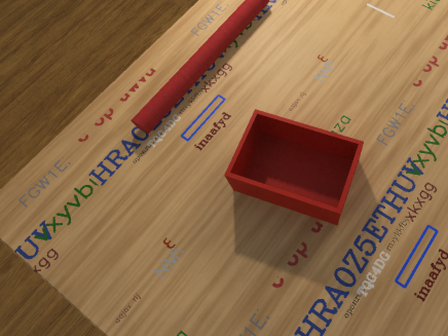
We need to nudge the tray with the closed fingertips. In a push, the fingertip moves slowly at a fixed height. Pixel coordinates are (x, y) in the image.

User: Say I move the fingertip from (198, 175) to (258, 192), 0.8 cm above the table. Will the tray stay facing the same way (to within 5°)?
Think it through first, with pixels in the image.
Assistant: In the image, it goes mostly right.
The center of mass is at (296, 168).
The push's line passes below the center of mass.
Pushing right, below the center of mass, turns it counterclockwise.
Answer: No
